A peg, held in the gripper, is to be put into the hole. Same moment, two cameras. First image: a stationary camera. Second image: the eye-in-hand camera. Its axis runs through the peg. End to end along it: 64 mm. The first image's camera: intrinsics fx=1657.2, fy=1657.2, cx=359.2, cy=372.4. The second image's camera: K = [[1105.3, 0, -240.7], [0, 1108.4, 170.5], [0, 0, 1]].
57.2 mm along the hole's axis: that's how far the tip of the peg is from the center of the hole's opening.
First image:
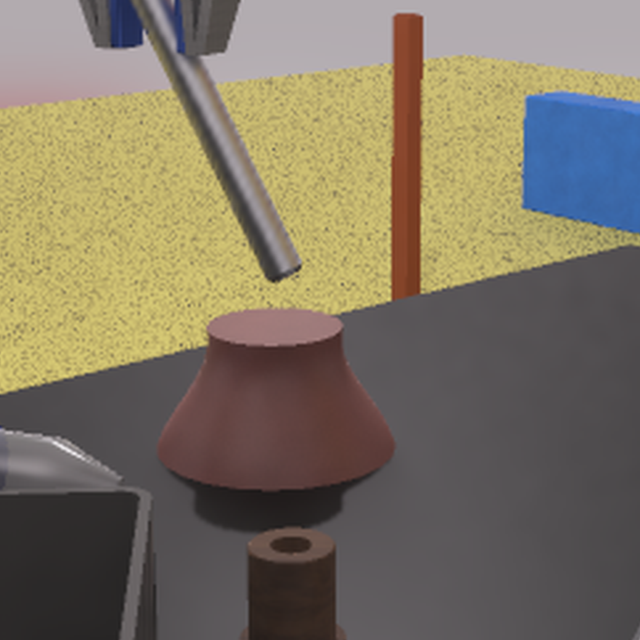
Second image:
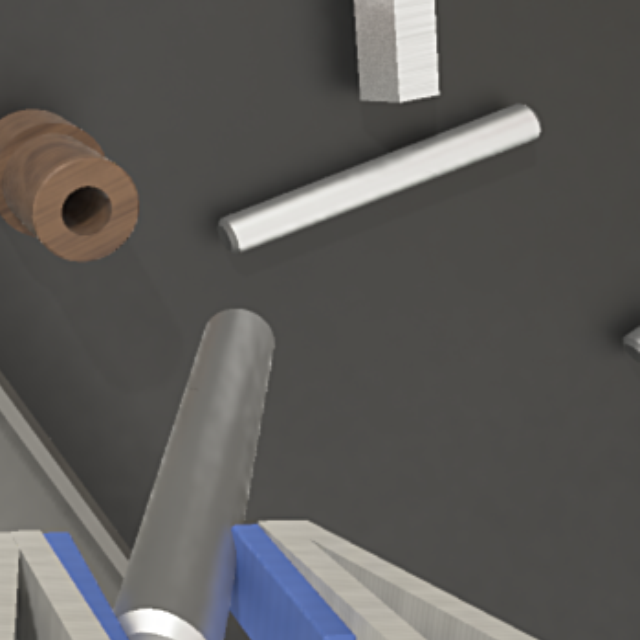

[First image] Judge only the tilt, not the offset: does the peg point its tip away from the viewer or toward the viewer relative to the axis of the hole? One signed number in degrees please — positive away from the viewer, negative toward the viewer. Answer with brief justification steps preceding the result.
If it were straight, the peg would be seen about 75° from end-on
It's seen about 91° from end-on
Its tail end leans 91 - 75 = 16° away from the viewer, so its tip points toward the viewer
So: -16
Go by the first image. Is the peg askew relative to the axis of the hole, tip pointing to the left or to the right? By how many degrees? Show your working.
Tip at (287, 277)
50 mm back along its center line: (174, 46)
If it were straight, that would be at (283, 18)
The difference has a component of 111.7 px to the left
At about 5.24 px/mm, that's 111.7 / 5.24 = 21.3 mm
Its tail end leans asin(21.3 / 50) = 25° that way, so its tip points to the right
So: right, 25°
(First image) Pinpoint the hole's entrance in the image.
(291, 544)
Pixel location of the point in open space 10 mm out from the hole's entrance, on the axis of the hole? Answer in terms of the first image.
(290, 500)
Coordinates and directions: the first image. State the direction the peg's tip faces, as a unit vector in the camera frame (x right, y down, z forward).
[0.44, 0.90, 0.05]
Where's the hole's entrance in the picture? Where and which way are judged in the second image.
(86, 210)
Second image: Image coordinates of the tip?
(239, 336)
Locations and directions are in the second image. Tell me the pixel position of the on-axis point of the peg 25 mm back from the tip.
(217, 426)
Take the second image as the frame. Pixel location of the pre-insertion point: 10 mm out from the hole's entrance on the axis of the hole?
(106, 227)
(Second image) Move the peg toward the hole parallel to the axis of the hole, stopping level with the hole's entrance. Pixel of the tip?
(86, 211)
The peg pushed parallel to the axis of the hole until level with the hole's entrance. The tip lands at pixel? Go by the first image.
(291, 544)
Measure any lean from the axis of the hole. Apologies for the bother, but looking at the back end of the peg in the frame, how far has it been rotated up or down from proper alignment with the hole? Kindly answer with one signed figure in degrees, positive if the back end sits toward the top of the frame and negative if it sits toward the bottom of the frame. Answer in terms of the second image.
-2°
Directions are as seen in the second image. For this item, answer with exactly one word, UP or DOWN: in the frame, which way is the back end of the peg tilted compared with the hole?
DOWN
